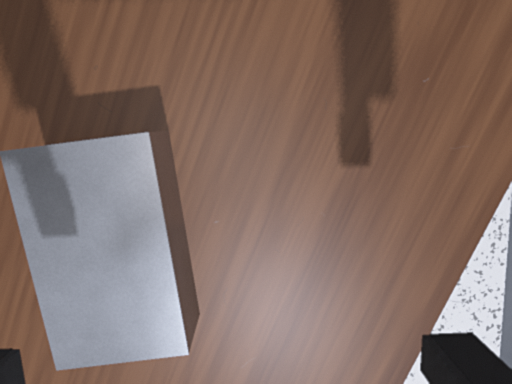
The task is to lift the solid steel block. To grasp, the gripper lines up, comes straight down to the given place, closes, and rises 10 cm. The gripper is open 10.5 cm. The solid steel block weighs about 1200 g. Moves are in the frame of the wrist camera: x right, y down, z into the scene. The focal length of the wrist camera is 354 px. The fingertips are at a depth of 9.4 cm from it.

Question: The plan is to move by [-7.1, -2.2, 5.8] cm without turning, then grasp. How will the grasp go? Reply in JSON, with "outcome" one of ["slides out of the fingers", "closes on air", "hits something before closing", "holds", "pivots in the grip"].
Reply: {"outcome": "holds"}
